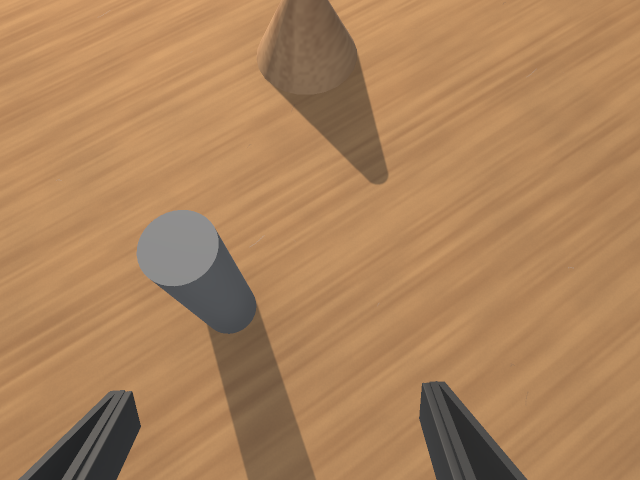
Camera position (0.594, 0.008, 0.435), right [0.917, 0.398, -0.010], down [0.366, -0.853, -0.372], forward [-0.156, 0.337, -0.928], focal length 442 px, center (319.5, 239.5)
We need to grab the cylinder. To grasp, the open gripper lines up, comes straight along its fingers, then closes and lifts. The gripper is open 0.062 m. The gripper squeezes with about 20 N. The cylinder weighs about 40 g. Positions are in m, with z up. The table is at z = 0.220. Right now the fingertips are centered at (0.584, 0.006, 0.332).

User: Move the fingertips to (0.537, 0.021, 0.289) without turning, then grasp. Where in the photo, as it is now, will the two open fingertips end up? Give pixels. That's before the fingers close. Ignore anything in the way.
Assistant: (92, 308) and (276, 303)

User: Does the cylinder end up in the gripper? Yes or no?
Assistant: No
